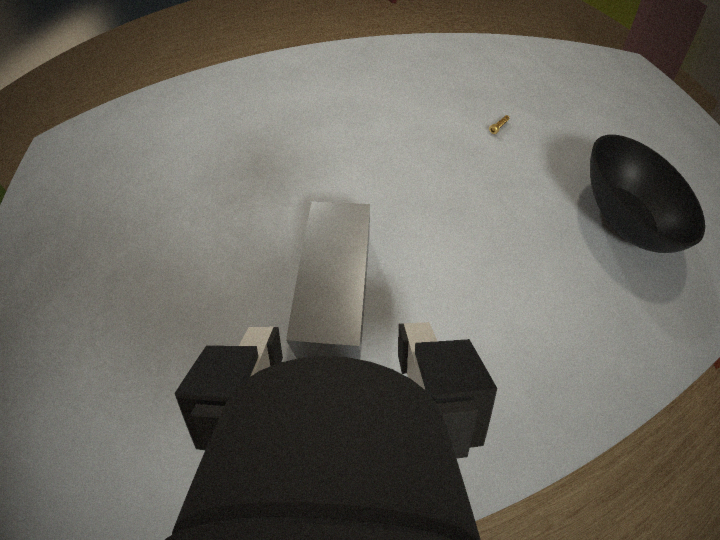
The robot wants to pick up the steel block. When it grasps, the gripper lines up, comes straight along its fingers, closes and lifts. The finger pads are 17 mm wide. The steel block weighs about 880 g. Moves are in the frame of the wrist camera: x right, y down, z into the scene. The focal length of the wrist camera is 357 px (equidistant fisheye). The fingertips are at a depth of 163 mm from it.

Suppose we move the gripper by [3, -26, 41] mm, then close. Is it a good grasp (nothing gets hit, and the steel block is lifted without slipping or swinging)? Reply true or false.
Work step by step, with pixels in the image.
Open fingertips: [300, 284] and [396, 281]
Their height above the table: 19 mm
Way in: a finger hits the steel block at [288, 323].
Answer: false

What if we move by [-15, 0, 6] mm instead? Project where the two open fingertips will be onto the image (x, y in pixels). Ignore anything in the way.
[254, 338] and [365, 337]

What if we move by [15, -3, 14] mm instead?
[316, 332] and [425, 328]

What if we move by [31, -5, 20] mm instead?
[348, 327] and [452, 322]
